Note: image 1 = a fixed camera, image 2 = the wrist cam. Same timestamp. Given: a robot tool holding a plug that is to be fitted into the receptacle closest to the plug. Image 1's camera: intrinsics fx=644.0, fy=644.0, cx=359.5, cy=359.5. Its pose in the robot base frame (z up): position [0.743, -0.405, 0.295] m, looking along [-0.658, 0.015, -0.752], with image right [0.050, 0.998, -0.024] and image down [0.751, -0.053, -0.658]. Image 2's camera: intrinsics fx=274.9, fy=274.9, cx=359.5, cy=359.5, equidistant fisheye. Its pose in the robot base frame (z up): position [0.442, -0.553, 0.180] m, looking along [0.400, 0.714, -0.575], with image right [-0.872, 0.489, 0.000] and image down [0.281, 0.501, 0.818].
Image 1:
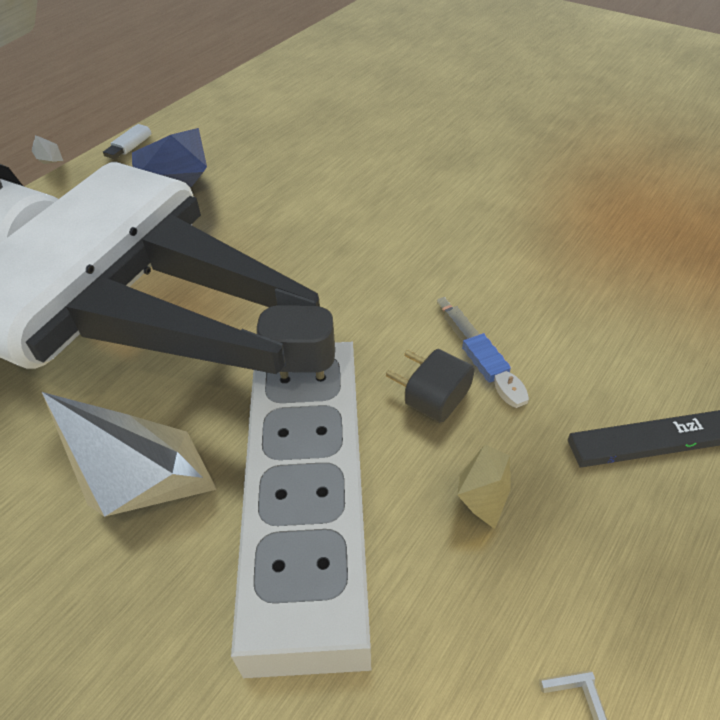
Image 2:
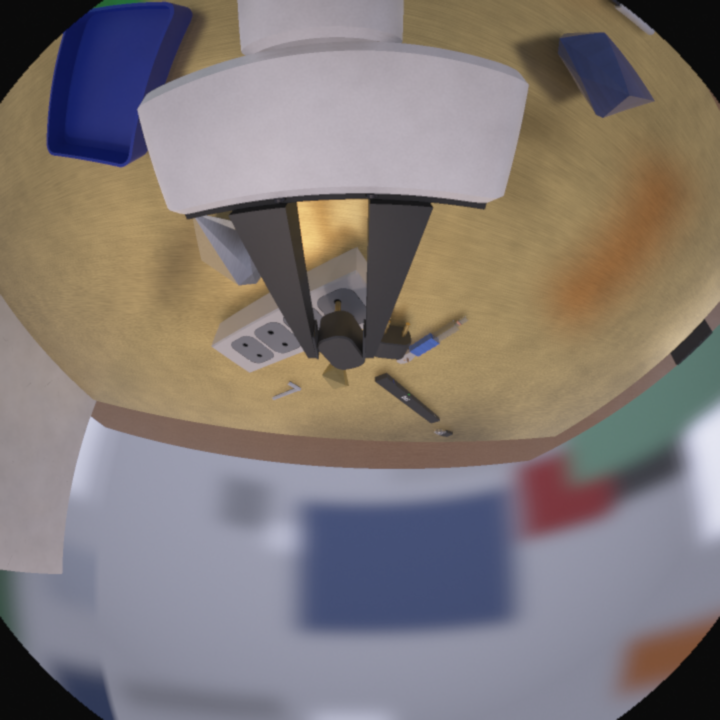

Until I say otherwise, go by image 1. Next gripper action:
Twist the plug 5° anticlockwise, as seen from its tail end. Then push it straight in.
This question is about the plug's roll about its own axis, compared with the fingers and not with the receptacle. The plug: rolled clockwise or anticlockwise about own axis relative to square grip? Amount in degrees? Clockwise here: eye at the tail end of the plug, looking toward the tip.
anticlockwise, 24°
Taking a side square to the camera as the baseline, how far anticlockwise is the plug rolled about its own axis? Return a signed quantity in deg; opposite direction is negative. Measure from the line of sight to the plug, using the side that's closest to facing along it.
-12
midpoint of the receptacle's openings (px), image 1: (303, 378)
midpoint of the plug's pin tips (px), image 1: (302, 376)
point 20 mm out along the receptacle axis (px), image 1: (299, 353)
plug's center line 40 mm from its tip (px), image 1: (294, 323)
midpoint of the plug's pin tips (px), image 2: (344, 311)
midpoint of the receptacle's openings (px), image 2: (344, 309)
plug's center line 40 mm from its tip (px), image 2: (341, 354)
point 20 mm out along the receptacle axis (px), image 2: (343, 329)
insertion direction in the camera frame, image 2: [0.00, -0.82, 0.57]
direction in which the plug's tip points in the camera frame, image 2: [0.00, -0.82, 0.57]
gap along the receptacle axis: 1.8 mm
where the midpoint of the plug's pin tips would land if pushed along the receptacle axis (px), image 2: (344, 309)
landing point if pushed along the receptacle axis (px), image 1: (302, 378)
